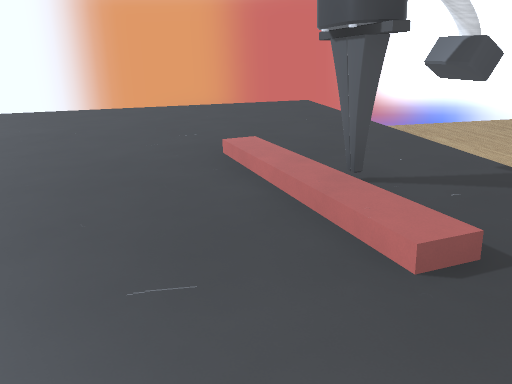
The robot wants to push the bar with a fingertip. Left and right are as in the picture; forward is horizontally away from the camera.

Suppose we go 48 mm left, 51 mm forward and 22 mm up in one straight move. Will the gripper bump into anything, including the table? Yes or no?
No
